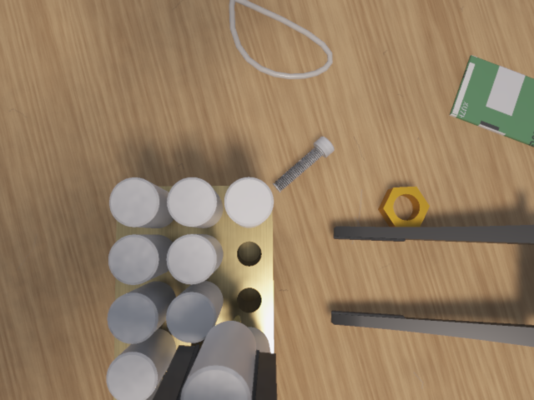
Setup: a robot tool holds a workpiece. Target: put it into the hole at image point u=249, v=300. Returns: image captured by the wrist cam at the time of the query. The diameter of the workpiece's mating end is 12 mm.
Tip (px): [238, 317]
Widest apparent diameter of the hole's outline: 26 px
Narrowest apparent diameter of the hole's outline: 25 px
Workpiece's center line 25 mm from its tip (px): [234, 331]
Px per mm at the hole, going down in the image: 1.9
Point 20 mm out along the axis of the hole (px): [249, 305]
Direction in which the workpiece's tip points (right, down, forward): [0.01, -0.01, 1.00]
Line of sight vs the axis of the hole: 8°
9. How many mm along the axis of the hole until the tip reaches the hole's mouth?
Hard to tell from nearly end-on: probably 10 to 38 mm. A side view would settle it.
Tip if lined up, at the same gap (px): [249, 303]
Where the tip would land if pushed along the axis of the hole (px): [238, 313]
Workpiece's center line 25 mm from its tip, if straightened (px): [236, 326]
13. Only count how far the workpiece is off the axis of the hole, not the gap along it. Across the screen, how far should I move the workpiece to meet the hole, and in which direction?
5.8 mm to the right
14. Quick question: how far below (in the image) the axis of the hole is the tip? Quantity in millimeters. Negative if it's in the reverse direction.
+6.8
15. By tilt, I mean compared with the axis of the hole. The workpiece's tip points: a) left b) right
b
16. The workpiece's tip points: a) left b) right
b
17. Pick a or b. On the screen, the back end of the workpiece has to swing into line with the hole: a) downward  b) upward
b
